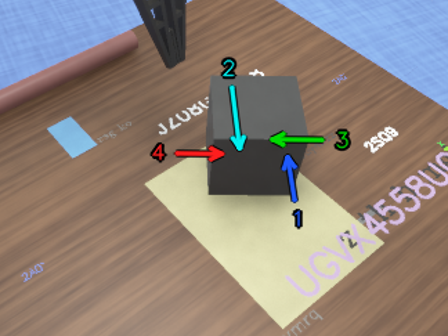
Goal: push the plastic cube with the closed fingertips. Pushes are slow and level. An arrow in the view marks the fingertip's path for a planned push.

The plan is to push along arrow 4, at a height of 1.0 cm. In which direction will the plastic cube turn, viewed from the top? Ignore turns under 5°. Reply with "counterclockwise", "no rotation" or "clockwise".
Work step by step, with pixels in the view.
The push goes from [177, 153] to [221, 153].
In the view, it goes mostly right.
The center of mass is at [251, 136]. Projected to the push's height, it's at [248, 154].
The push's line passes through the center of mass.
Pushing right, through the center of mass, slides it with almost no turn.
Answer: no rotation
